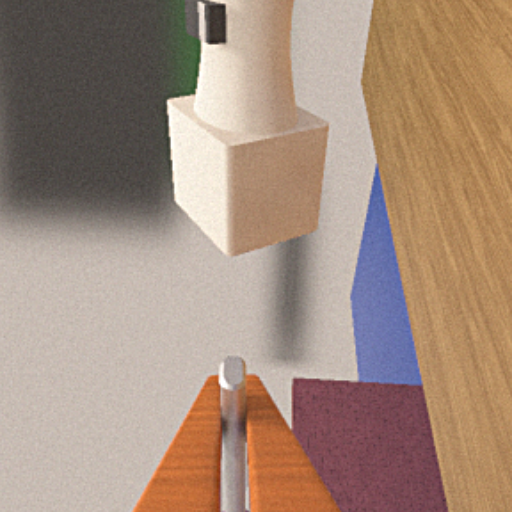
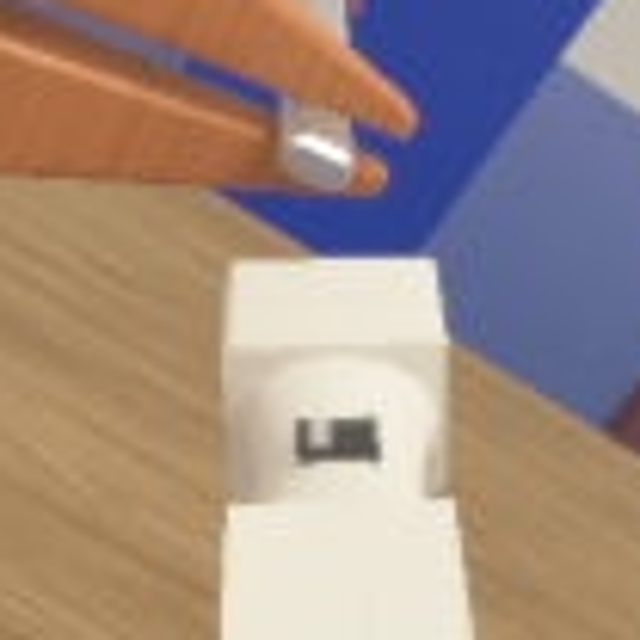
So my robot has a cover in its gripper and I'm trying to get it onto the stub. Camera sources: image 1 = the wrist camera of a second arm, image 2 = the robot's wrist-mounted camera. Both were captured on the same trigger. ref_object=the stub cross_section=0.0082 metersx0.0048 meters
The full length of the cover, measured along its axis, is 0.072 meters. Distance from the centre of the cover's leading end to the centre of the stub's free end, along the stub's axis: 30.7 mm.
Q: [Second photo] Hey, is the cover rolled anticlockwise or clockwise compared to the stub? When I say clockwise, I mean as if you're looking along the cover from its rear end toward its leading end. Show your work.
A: Across its leading end, its midline runs from (231, 334) to (434, 328)
Matched to the stub, that would run from (240, 292) to (422, 369)
So it's rolled about 28° anticlockwise
Answer: Anticlockwise
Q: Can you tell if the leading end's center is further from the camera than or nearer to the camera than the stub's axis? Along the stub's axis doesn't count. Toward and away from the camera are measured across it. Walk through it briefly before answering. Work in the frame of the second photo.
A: The second photo: leading end at (333, 331), stub at (316, 166)
The first photo: leading end at (243, 215), stub at (233, 370)
Let g be the gap along the axis, d the offset away from the second photo's camera, and s the offset to the right in the second photo
s ≈ 1.4 mm
In the second photo it looks 14.6 mm out along the axis: 0.39 g + 0.92 d - 0.01 s = 14.6
In the first photo it looks 22.4 mm out along the axis: 0.67 g + 0.34 d + 0.66 s = 22.4
Solving: g = 30.6 mm, d = 2.9 mm
Answer: Further
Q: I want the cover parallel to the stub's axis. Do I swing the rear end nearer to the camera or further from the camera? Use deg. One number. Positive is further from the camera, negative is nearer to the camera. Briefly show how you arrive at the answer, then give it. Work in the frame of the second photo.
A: If it were straight, the cover would be seen about 28° from end-on
It's seen about 29° from end-on
Its rear end leans 29 - 28 = 1° further from the camera, so its leading end points nearer to the camera
Answer: -1
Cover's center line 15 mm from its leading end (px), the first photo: (244, 113)
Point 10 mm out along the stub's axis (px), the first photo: (232, 329)
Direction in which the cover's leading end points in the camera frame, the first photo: [-0.01, 0.79, 0.61]
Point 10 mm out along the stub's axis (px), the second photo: (316, 206)
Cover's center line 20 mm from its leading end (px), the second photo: (338, 453)
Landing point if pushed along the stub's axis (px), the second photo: (329, 191)
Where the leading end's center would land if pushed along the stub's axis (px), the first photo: (243, 359)
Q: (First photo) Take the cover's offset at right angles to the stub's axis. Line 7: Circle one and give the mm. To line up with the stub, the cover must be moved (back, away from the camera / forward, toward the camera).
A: Forward, toward the camera, 2.6 mm
